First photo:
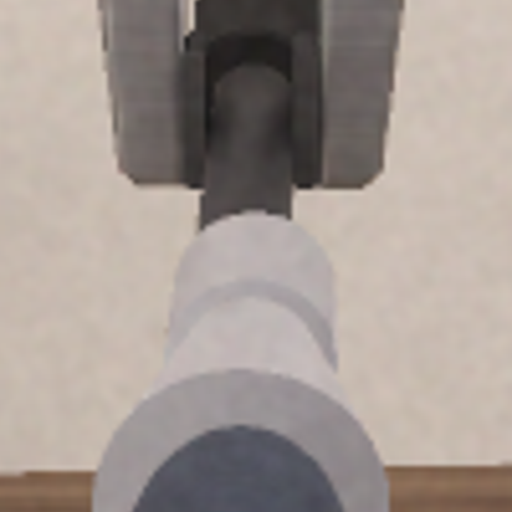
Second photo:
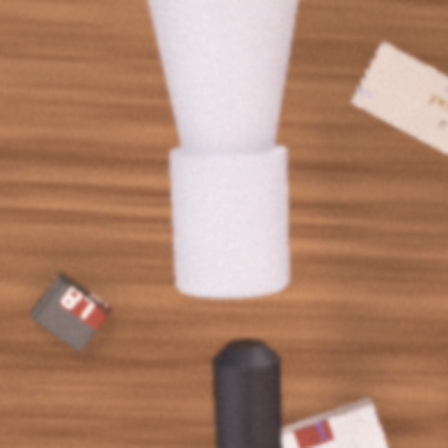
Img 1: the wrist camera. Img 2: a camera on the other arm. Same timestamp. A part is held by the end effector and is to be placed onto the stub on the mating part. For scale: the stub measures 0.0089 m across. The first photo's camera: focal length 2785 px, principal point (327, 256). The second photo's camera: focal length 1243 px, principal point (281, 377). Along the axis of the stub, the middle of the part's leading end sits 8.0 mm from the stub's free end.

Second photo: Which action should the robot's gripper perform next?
Shift the part 1.4 mm right and 1.2 mm away from the camera. Then slide it straight on.
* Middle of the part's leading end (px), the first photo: (255, 288)
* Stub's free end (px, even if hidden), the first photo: (241, 269)
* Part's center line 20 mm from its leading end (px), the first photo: (249, 376)
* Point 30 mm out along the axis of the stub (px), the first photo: (232, 403)
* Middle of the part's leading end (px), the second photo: (232, 284)
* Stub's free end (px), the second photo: (245, 343)
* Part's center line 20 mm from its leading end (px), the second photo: (227, 122)
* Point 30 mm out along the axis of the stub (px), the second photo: (238, 103)
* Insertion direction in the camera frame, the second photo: [0.02, 0.96, 0.29]
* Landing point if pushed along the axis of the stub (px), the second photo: (234, 346)
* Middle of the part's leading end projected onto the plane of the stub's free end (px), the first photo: (257, 256)
